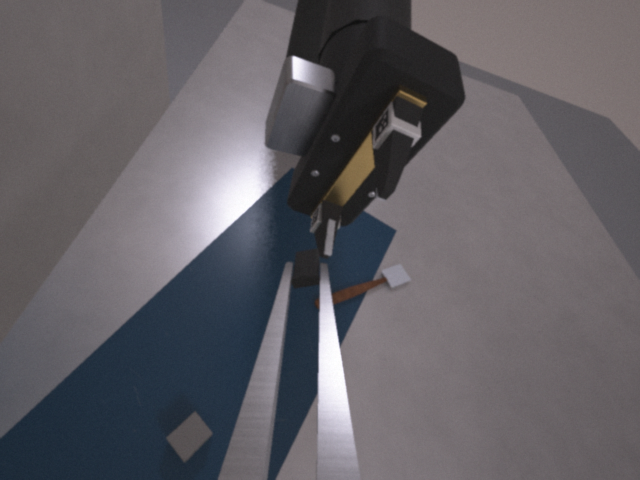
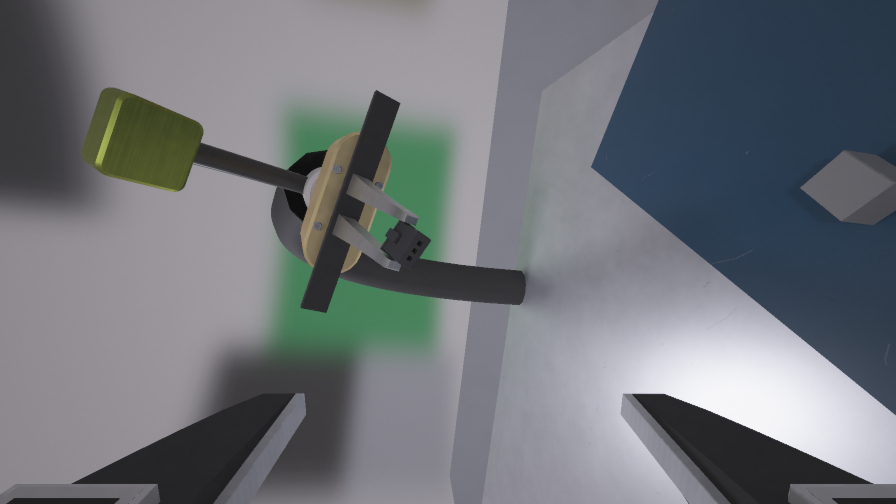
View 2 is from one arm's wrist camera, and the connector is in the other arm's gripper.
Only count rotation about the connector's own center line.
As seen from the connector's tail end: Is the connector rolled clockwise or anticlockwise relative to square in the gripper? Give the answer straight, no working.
anticlockwise

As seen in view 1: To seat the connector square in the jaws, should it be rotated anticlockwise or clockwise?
clockwise

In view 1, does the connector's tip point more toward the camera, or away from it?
away
